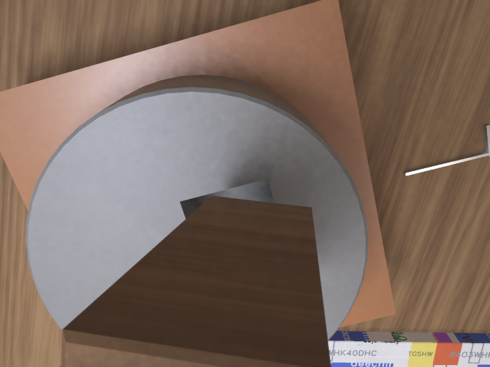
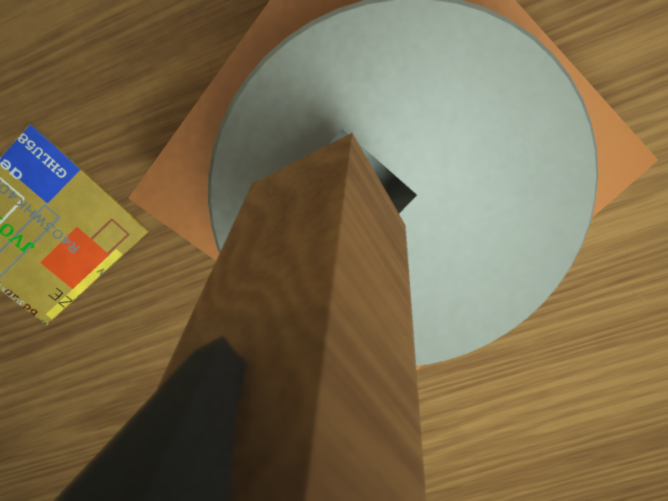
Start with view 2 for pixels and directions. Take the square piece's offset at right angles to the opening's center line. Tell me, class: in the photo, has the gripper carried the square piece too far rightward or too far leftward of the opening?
It has carried it too far leftward.
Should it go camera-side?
No.
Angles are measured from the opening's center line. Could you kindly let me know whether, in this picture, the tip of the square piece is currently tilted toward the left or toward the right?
The tip is tilted toward the right.
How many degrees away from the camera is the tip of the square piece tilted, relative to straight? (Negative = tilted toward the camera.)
-12.8°
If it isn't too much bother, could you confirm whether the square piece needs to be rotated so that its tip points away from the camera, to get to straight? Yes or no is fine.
Yes
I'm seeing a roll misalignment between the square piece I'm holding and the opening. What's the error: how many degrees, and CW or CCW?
19.9° CW
